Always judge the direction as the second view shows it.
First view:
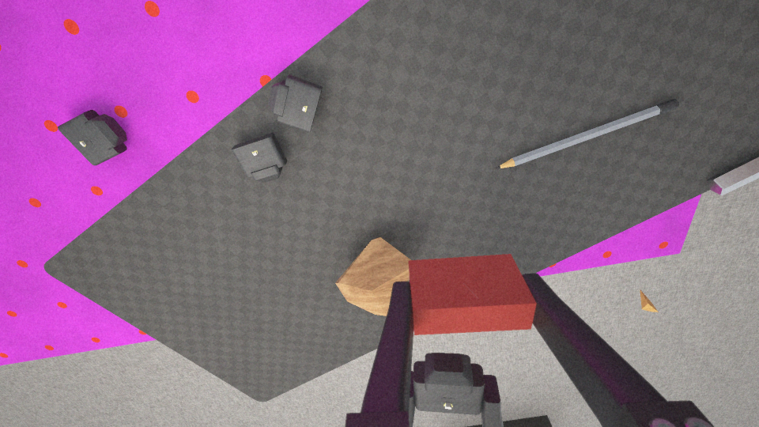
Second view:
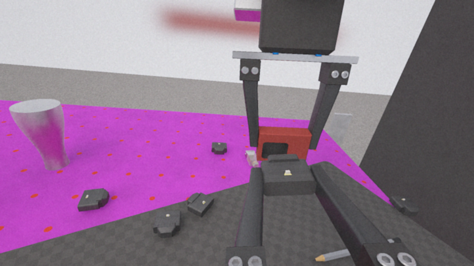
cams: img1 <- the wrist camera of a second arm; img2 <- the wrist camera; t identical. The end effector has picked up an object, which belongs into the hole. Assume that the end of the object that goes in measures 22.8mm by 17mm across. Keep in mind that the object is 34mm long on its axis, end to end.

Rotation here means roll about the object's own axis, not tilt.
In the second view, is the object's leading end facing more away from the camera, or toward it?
Away
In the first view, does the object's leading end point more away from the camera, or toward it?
Toward
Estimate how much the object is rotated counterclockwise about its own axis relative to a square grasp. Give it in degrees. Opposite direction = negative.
0
